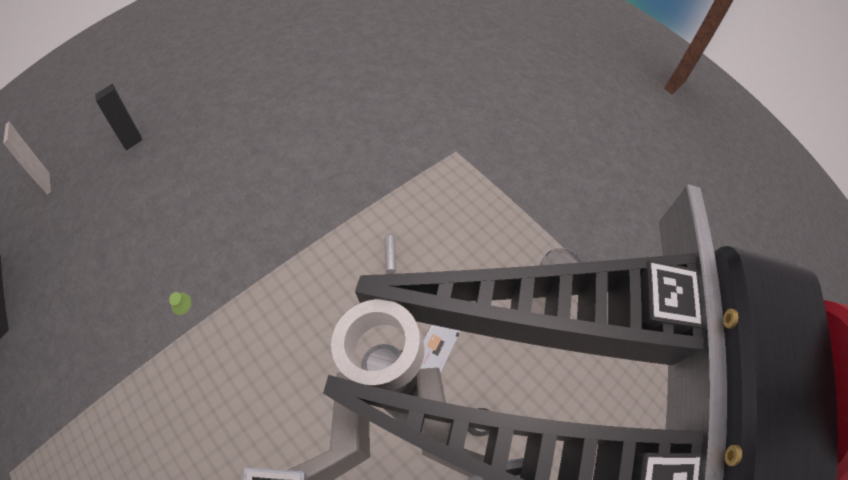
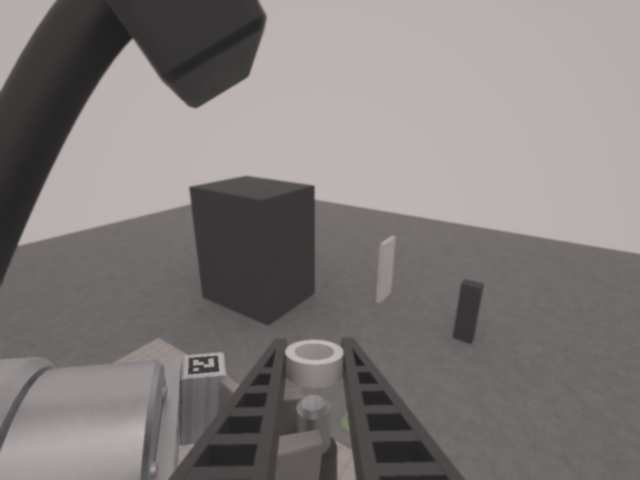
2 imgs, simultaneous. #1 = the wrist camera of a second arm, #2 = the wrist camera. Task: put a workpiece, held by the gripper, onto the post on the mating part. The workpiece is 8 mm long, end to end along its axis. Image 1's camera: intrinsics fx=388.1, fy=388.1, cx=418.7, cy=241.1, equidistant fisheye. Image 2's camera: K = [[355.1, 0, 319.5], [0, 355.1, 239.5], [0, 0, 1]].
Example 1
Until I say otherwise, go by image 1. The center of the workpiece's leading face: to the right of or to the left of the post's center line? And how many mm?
1.7 mm right

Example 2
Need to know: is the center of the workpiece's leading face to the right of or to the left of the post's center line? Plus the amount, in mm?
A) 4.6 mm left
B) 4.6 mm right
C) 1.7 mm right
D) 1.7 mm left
C

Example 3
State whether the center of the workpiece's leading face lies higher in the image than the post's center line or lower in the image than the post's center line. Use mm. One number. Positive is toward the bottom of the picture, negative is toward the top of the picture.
0.0

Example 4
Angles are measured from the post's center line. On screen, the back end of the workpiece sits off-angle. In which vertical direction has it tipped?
Up
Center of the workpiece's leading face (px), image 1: (382, 351)
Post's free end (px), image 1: (382, 363)
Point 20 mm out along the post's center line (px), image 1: (371, 344)
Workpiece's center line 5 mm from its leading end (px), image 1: (377, 345)
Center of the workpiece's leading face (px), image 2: (314, 373)
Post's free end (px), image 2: (313, 402)
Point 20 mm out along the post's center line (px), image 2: (312, 354)
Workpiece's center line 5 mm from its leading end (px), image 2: (314, 360)
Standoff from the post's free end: 13.2 mm
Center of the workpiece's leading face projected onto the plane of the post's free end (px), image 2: (314, 405)
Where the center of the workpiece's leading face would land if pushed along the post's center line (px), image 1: (388, 363)

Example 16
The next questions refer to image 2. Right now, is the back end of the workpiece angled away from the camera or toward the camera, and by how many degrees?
Away from the camera, 7 degrees

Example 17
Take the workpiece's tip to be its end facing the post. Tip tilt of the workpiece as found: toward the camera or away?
As found, the tip is tilted 7° toward the camera.
